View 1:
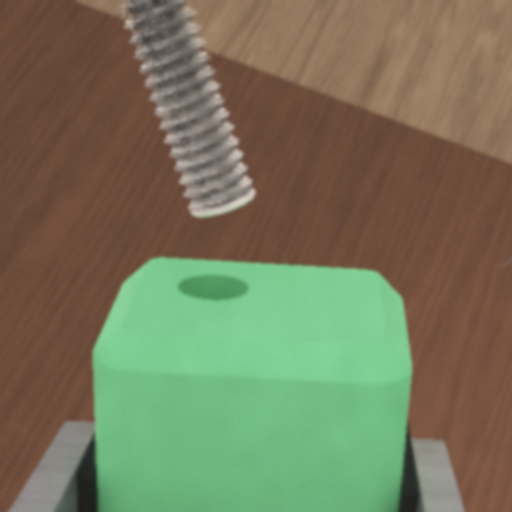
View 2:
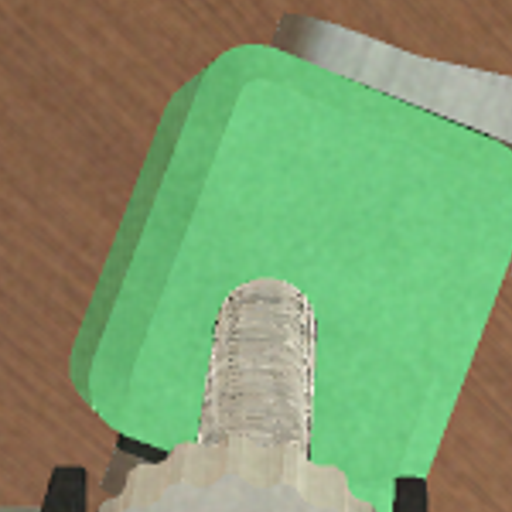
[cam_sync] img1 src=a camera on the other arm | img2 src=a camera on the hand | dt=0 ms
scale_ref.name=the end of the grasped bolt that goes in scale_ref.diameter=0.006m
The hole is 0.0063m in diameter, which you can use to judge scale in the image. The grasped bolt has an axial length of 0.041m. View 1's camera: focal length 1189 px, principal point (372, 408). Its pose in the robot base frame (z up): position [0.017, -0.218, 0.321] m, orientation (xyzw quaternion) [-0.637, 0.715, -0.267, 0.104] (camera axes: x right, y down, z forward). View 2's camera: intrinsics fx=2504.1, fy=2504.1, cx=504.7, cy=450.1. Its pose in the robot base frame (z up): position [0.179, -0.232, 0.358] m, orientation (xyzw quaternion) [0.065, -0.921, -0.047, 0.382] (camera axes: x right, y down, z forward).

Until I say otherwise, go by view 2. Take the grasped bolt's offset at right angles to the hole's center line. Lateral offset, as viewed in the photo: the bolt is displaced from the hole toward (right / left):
Left

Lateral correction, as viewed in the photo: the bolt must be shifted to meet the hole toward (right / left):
Right

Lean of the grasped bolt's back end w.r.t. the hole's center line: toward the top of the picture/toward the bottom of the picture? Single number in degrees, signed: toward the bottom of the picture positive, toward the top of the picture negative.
18

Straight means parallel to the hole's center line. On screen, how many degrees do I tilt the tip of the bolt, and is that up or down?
18°, down

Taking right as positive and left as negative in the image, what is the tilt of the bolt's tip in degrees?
9°

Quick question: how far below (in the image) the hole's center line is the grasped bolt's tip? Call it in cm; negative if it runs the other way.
-0.10

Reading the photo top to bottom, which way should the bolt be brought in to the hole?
Toward the bottom
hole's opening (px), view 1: (213, 287)
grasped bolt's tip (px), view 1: (224, 204)
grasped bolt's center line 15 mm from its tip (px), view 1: (163, 30)
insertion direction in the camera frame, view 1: [-0.07, 0.89, 0.44]
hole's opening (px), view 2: (263, 337)
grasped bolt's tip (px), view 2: (267, 323)
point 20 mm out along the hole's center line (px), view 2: (307, 346)
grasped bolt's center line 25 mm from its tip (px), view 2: (248, 488)
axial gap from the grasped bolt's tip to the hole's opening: 0.72 cm
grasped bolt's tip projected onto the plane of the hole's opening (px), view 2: (253, 321)
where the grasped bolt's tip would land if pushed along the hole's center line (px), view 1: (222, 283)

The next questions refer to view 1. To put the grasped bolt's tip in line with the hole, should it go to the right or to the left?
left

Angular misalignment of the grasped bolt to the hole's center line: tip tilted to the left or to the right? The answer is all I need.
right

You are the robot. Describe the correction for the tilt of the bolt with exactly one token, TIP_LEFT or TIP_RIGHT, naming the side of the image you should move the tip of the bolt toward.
TIP_LEFT
